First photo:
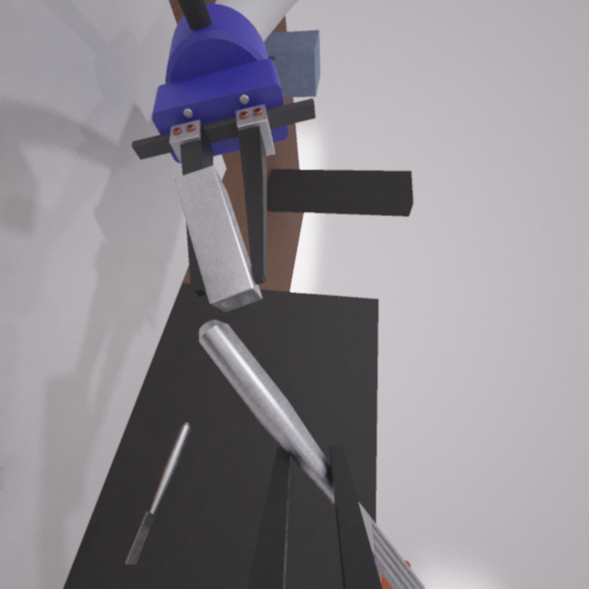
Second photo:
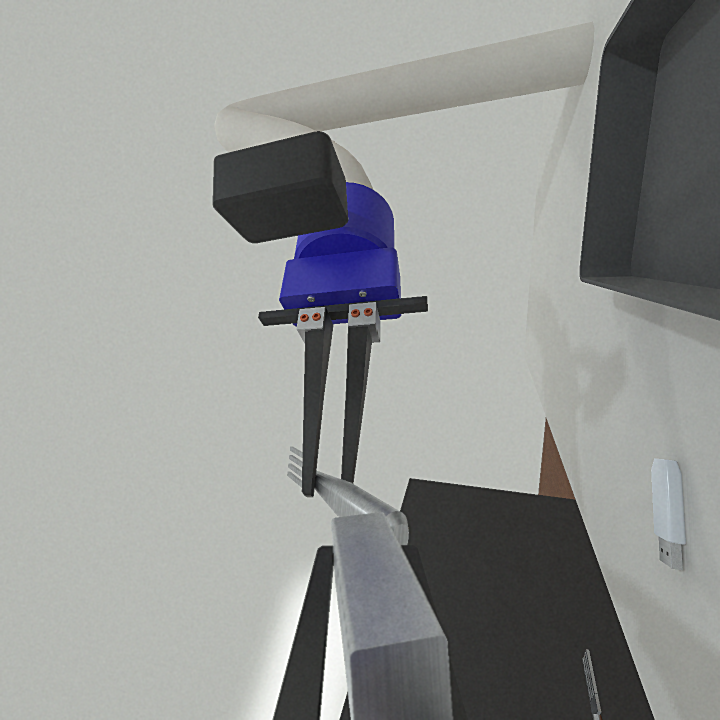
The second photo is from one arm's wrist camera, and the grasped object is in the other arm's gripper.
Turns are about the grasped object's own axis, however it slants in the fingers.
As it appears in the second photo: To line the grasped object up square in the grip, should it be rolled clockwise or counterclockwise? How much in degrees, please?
Counterclockwise, 11°
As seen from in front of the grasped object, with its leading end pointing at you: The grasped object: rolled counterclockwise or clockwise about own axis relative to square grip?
Clockwise
